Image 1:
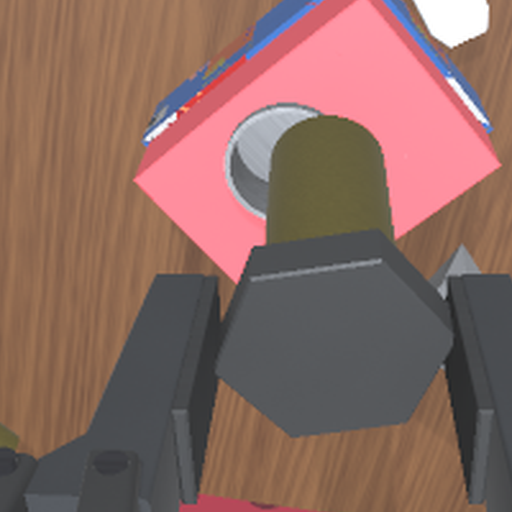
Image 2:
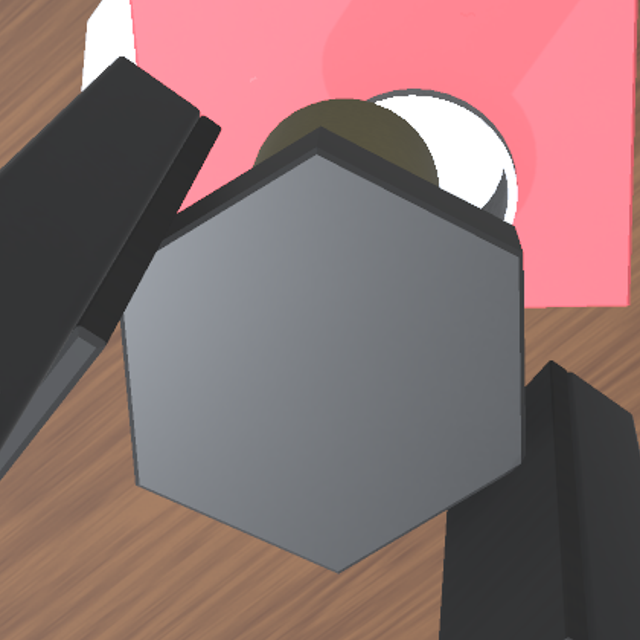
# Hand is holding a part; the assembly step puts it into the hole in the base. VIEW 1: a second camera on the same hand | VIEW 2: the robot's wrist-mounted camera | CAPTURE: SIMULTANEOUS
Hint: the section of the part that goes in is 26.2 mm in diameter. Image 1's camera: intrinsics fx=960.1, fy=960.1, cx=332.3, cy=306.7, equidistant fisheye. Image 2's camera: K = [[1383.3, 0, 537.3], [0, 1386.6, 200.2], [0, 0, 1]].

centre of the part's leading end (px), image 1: (327, 166)
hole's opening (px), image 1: (287, 167)
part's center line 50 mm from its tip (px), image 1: (331, 300)
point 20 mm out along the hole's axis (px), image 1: (284, 203)
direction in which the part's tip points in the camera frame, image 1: [-0.02, -0.61, 0.79]
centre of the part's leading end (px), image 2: (345, 190)
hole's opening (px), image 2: (415, 194)
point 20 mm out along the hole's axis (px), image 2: (409, 247)
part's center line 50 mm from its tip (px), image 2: (333, 313)
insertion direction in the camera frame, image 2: [-0.05, -0.35, 0.94]
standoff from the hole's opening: 7.3 mm
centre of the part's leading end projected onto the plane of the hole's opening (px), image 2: (349, 173)
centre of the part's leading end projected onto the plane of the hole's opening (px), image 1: (327, 154)

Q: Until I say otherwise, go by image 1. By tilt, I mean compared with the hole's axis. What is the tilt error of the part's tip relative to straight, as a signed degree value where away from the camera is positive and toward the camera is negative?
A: -6°

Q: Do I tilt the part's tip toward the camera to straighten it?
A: No.

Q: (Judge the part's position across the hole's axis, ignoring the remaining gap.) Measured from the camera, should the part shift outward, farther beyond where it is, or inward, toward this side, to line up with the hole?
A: Outward

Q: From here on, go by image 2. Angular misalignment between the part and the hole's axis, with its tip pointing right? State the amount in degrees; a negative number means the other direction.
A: -3

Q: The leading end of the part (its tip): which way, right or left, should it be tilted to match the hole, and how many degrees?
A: Right, 3°
